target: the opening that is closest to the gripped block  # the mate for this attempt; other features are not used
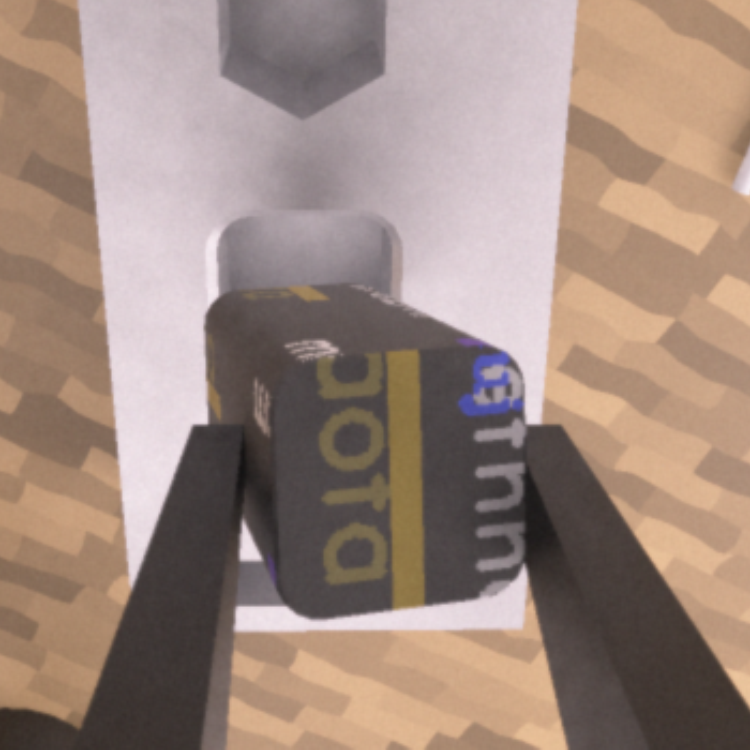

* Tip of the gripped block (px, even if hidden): [297, 376]
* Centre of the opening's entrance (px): [304, 300]
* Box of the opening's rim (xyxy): [214, 218, 393, 377]
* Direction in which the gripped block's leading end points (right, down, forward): [-0.22, -0.09, 0.97]
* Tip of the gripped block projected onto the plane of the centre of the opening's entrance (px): [298, 300]
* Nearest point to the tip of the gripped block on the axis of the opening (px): [304, 376]

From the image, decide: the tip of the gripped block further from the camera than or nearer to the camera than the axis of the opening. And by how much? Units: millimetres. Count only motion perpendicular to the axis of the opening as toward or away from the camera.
0 mm

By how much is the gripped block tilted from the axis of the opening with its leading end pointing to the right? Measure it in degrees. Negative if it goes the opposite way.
-12.5

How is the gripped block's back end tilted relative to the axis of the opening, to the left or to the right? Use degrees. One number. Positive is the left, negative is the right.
-12.5

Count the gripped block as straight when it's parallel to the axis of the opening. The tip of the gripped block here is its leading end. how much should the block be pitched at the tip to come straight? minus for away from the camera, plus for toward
+17.4°

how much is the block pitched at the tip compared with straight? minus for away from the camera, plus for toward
-17.4°

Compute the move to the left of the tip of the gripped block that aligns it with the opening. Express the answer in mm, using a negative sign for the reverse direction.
-1

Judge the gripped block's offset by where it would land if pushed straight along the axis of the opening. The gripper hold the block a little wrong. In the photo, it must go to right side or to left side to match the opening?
Right side
